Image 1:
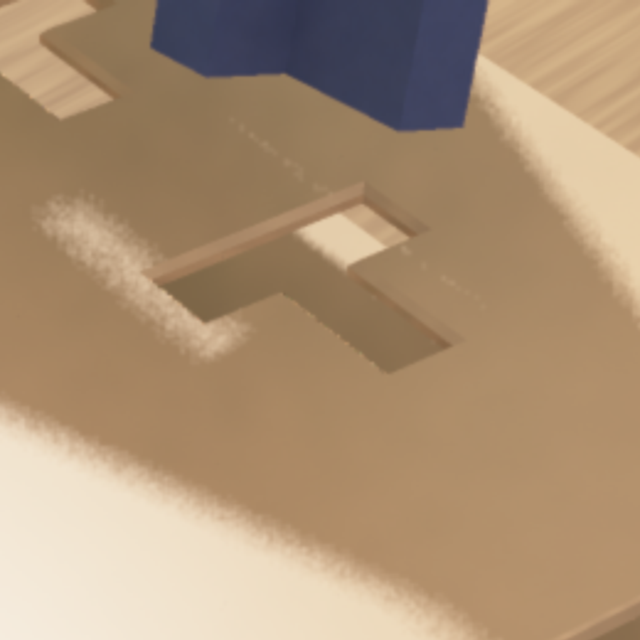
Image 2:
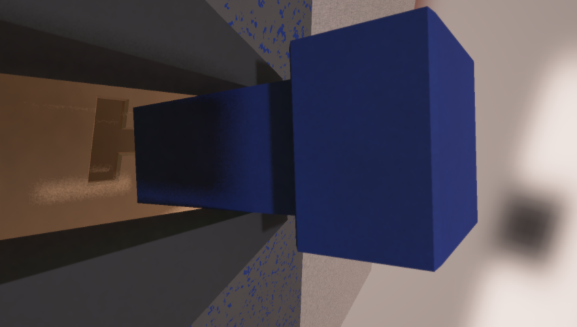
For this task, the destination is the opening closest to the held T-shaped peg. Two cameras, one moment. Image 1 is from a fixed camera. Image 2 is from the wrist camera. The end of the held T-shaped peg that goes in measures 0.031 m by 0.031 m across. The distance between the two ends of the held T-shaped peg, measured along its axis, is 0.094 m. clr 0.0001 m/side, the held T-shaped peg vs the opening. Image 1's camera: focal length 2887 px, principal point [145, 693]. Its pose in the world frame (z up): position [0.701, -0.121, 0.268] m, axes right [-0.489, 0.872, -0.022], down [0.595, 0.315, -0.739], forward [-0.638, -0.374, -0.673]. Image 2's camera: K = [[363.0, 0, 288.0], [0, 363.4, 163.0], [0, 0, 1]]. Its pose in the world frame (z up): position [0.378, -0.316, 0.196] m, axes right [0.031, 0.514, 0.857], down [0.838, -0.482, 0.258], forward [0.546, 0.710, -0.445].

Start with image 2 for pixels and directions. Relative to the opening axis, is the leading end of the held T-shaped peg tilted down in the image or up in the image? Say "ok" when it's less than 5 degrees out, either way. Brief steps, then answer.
Leading end at [174, 154]
50 mm back along its center line: [288, 149]
If it were straight, that would be at [294, 195]
The difference has a component of 40.6 px up in the image
At about 3.45 px/mm, that's 40.6 / 3.45 = 11.8 mm
Its tail end leans asin(11.8 / 50) = 14° that way, so its leading end points down in the image
=> down
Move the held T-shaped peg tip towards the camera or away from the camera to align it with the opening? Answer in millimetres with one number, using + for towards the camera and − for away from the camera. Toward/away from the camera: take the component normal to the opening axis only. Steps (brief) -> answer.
Image 2: leading end at [174, 154], opening at [131, 141]
Image 1: leading end at [342, 85], opening at [337, 289]
Let g be the gap along the axis, d the offset away from image 2's camera, and s the offset downward in image 2
s ≈ -0.8 mm
In image 2 it looks 14.8 mm out along the axis: 0.65 g + 0.76 d = 14.8
In image 1 it looks 22.4 mm out along the axis: 0.83 g - 0.52 d - 0.21 s = 22.4
Solving: g = 25.4 mm, d = -2.2 mm
=> -2.2
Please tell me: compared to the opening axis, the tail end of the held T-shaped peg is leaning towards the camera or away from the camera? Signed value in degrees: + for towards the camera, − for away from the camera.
11
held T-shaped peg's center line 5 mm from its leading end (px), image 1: [350, 41]
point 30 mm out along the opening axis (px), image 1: [344, 60]
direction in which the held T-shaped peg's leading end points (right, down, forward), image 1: [-0.15, 0.88, 0.46]
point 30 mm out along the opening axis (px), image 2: [187, 161]
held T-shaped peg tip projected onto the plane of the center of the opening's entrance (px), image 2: [127, 138]
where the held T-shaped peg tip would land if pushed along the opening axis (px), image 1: [337, 277]
